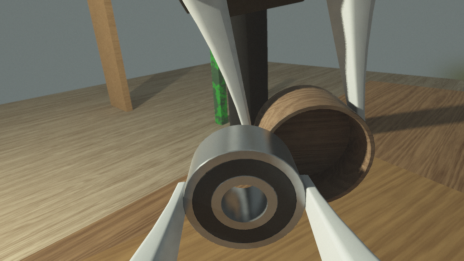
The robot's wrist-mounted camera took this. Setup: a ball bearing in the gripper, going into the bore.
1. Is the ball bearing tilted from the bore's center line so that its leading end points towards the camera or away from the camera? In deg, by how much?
0 deg
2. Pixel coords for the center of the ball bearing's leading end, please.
(242, 172)
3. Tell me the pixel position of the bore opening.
(316, 159)
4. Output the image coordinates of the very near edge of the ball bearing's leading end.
(225, 127)
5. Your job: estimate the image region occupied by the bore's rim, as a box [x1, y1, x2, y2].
[263, 109, 370, 201]
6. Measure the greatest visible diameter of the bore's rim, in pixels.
109 px
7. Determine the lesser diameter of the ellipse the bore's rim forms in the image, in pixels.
90 px
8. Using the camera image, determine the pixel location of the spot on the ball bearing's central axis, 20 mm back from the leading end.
(244, 200)
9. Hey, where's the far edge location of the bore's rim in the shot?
(325, 200)
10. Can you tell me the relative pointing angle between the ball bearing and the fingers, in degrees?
0 deg
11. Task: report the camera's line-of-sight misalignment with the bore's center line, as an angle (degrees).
34 deg
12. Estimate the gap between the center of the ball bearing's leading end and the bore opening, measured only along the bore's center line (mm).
0.9 mm
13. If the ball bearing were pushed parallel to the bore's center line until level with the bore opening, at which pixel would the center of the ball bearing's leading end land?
(242, 170)
